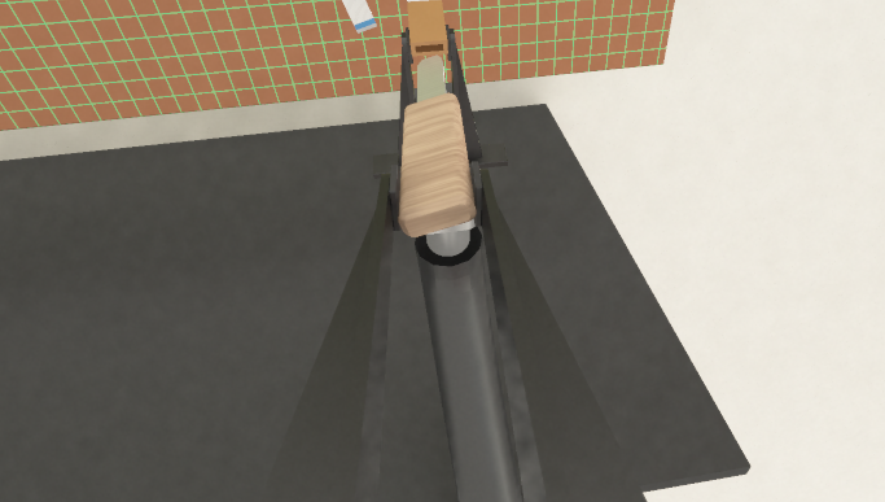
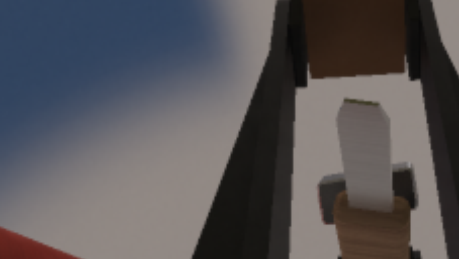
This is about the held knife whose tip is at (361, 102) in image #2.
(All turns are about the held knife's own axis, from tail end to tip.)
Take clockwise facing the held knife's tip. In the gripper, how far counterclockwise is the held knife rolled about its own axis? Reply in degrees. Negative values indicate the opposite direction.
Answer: -17

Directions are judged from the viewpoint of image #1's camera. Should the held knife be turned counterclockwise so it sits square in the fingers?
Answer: No

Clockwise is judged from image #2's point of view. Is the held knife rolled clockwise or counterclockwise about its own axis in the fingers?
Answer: Clockwise
